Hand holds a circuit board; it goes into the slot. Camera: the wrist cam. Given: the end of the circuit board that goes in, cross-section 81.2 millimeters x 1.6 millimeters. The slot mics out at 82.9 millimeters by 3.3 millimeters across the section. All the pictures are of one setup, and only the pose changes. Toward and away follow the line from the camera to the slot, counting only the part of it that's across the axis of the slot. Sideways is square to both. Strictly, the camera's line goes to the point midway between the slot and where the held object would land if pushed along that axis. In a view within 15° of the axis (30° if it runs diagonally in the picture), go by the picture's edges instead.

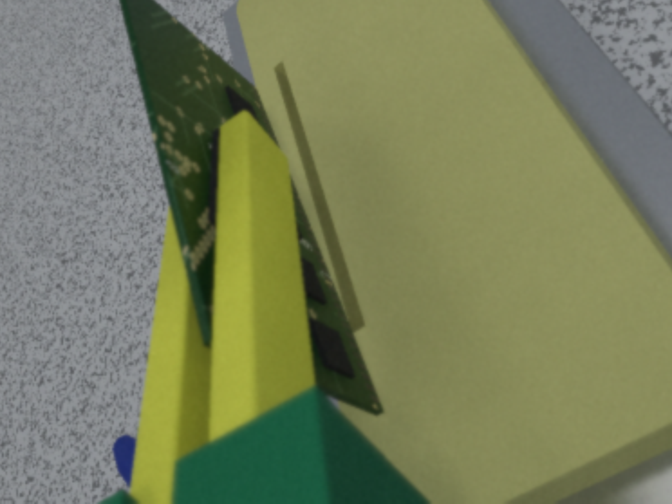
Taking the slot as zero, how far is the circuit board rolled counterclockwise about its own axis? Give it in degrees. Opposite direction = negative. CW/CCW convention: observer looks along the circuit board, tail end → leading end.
+2

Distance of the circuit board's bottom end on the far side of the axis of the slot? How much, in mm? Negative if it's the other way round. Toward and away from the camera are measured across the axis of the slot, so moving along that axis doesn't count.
-16.2

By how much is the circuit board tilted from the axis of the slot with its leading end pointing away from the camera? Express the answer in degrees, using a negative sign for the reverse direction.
+12

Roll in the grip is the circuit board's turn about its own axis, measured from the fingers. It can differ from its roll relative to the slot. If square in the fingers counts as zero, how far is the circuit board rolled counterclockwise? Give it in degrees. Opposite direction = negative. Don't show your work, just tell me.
0

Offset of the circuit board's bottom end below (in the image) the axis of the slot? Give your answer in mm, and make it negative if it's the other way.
+10.1

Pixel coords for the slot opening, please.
(311, 173)

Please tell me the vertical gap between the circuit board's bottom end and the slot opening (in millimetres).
8.2 mm

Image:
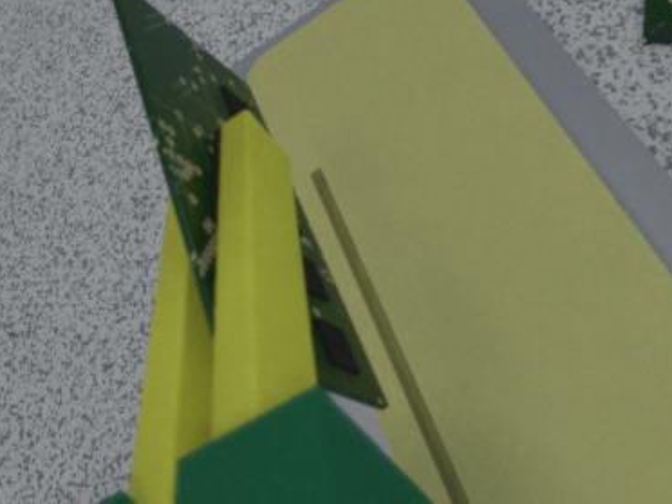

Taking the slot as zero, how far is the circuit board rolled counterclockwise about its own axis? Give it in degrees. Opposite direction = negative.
+1

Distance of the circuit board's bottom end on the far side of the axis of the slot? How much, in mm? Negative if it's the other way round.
+14.6

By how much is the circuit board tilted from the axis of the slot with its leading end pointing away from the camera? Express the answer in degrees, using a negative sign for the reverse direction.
0

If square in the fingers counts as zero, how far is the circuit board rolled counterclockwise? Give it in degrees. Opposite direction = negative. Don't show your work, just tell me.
+1

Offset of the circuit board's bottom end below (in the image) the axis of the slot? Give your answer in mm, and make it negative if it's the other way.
-9.6

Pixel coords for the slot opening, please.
(380, 320)

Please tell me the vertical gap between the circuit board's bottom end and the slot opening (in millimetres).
22.0 mm

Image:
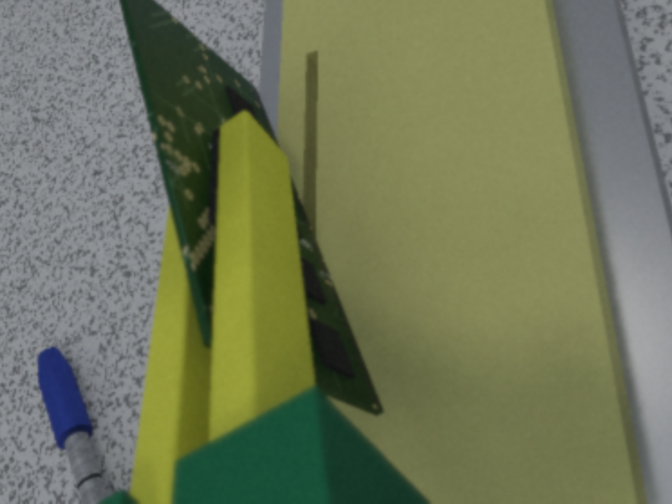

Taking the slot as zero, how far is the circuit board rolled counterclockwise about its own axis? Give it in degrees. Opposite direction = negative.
+23

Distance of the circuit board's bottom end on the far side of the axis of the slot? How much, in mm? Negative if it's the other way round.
-2.2

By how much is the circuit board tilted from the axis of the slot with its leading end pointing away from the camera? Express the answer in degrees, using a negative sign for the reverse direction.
0

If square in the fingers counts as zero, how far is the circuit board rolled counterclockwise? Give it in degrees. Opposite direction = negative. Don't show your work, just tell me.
0

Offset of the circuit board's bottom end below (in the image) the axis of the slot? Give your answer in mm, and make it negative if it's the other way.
+2.4

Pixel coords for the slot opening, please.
(309, 212)

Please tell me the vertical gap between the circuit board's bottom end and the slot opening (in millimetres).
1.4 mm
